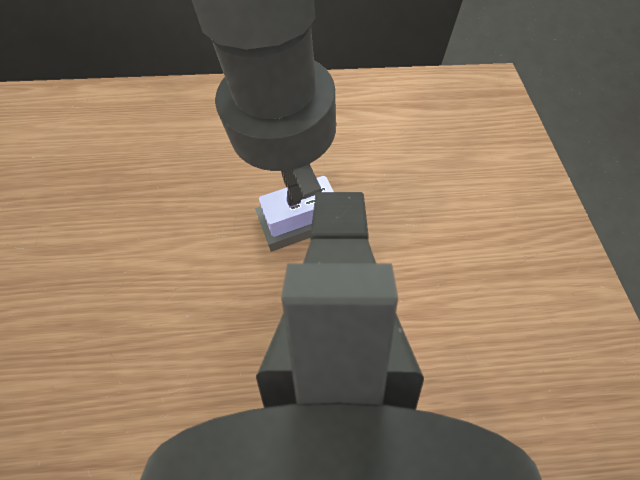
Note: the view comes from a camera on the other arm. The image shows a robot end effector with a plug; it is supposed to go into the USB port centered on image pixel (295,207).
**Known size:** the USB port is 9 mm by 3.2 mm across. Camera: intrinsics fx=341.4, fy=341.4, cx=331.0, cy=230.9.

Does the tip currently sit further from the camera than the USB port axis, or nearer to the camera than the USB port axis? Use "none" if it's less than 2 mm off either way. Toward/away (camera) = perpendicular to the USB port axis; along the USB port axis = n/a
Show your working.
Tip at (293, 206), USB port at (295, 207)
Gap along the axis ≈ 8.4 mm
Pushed straight in, it lands at (293, 210)
Its miss has a component of 3.4 px nearer to the camera
Scale that way ≈ 0.89 px/mm
Offset = 3.4 / 0.89 = 3.8 mm
Answer: nearer
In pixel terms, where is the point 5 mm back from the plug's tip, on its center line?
(293, 203)
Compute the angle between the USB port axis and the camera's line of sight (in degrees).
32
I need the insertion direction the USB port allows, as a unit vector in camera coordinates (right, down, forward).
[-0.02, 0.47, 0.89]
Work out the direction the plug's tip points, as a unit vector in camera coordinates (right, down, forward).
[-0.16, 0.50, 0.85]
